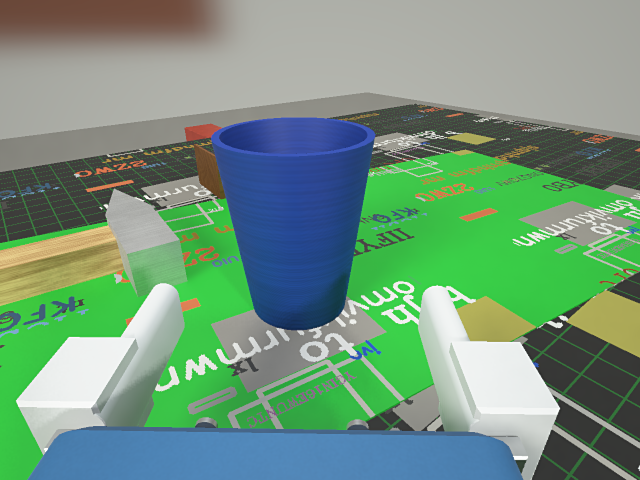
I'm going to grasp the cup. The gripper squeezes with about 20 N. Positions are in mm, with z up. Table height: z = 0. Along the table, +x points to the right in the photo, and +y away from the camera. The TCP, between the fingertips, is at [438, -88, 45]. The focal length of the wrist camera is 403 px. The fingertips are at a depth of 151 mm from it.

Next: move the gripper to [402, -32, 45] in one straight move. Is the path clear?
No
